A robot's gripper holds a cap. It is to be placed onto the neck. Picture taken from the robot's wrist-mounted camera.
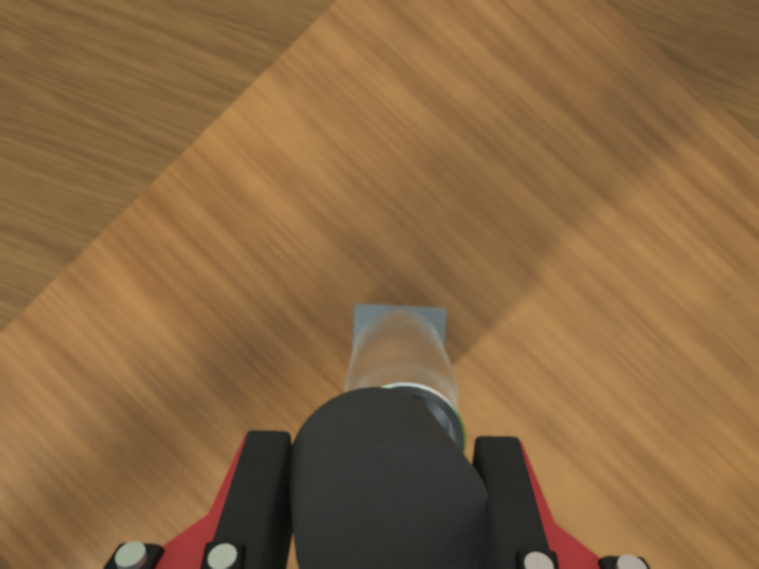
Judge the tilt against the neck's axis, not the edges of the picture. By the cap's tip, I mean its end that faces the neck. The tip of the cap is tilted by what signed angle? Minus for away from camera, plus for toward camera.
+3.1°
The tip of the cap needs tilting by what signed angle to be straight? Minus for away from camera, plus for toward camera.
-3.1°
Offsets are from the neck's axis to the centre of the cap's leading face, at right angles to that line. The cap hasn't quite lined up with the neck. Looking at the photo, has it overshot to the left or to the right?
It has overshot to the left.
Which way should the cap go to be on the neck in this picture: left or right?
right
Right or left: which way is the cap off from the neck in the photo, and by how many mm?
Left, 8.6 mm
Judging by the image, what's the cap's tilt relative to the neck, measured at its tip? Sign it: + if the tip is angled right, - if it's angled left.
-13.1°
